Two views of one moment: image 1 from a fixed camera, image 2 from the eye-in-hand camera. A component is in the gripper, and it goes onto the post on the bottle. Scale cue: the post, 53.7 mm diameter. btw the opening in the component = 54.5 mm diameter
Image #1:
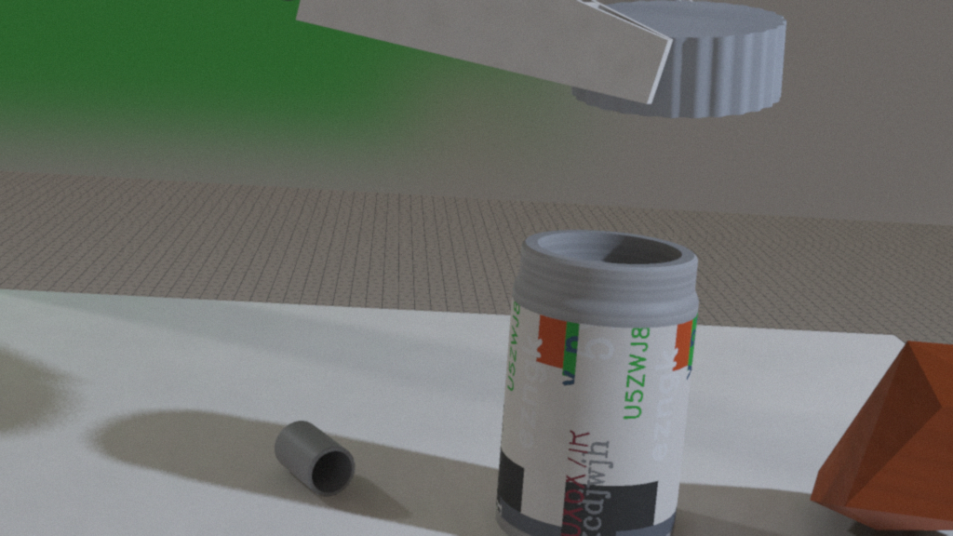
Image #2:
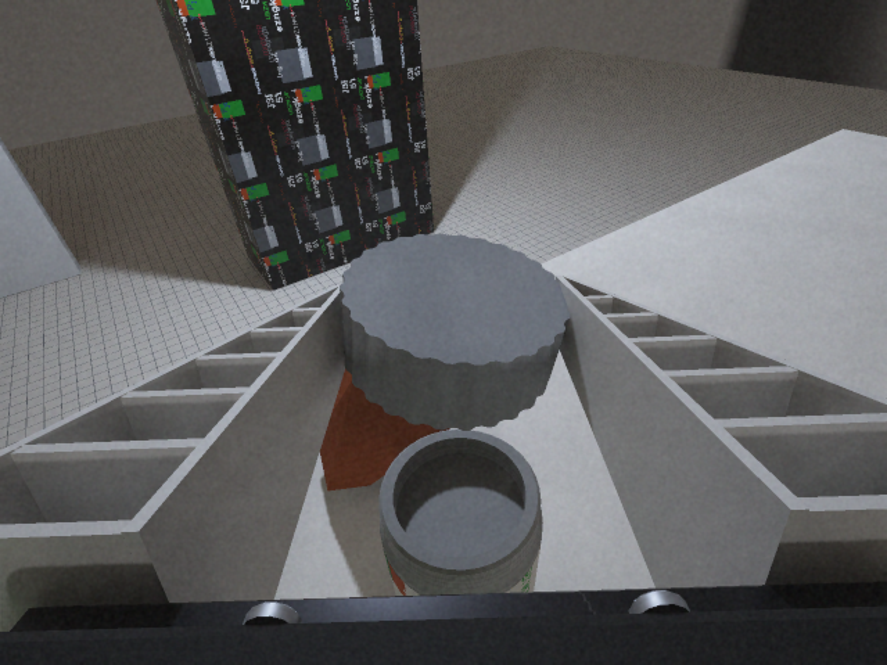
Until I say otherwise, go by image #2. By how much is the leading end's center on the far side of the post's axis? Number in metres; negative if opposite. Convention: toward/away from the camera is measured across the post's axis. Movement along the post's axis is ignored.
0.016

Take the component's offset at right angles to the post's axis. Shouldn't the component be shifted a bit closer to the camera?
Yes

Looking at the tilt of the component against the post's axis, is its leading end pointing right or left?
left
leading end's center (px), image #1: [674, 92]
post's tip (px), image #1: [609, 247]
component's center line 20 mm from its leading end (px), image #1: [678, 24]
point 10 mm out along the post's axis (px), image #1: [612, 215]
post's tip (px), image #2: [459, 490]
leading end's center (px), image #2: [447, 349]
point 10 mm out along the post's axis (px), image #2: [457, 473]
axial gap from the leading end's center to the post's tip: 0.049 m
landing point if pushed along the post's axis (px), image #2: [454, 452]
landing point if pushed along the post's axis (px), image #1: [658, 255]

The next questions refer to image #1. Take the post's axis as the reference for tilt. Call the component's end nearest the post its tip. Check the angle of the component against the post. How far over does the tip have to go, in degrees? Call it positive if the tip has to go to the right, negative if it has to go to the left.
-3°

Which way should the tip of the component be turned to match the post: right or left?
Left
